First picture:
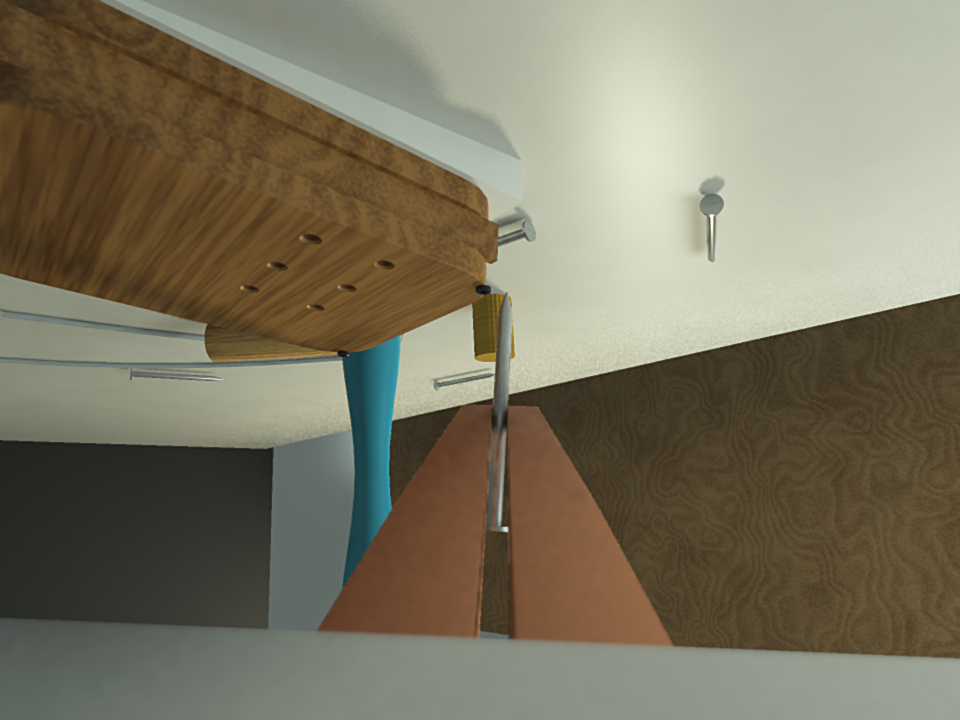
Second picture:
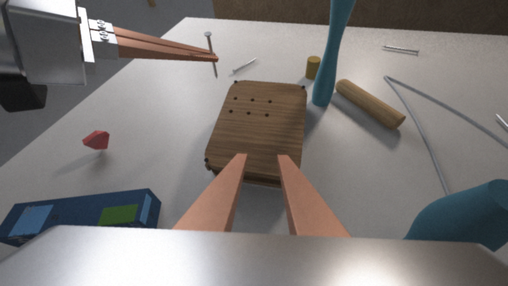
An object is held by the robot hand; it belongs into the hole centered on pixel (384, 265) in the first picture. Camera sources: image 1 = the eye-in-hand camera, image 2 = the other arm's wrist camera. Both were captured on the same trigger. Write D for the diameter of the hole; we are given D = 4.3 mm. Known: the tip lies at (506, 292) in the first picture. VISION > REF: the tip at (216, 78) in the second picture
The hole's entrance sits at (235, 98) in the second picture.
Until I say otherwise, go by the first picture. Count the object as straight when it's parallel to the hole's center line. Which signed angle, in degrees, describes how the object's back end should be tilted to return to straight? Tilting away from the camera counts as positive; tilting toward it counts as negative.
-3°
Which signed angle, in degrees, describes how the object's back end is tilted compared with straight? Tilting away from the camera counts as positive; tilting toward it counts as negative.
+3°
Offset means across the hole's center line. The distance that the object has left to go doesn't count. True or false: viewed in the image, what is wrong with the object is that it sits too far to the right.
True
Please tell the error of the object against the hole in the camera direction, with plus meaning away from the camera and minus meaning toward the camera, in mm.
-11.1 mm
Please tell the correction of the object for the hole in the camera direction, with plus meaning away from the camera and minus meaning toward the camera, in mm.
+11.1 mm
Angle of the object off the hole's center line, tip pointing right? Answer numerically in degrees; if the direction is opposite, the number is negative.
+1
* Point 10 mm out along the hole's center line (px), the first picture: (381, 299)
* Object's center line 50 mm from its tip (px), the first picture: (495, 497)
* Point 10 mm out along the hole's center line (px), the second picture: (234, 92)
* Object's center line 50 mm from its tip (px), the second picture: (209, 40)
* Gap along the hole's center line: 10.4 mm
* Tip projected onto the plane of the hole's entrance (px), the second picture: (218, 85)
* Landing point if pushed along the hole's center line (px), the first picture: (507, 254)
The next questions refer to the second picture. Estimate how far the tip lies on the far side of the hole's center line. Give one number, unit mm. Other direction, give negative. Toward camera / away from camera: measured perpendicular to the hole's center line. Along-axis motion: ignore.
+29.6
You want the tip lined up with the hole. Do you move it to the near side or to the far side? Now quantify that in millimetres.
Near side, 29.6 mm
